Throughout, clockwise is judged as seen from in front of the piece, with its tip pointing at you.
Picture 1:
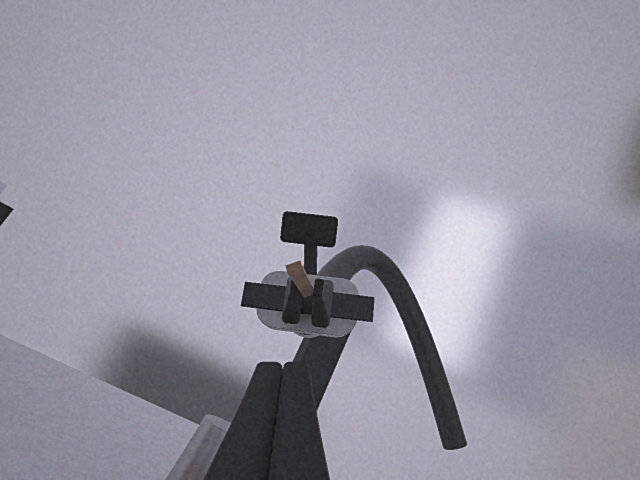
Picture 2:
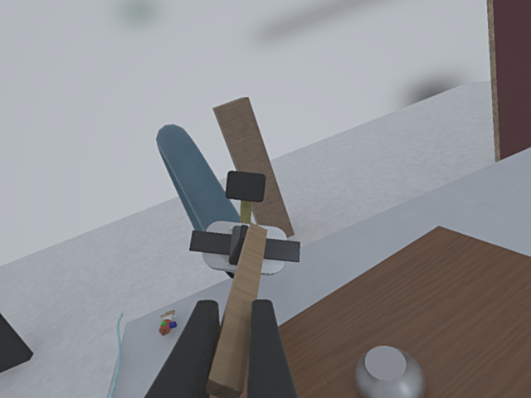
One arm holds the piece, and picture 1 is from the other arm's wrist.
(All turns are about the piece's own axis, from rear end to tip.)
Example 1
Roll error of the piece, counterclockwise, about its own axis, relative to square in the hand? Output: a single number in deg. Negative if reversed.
+25
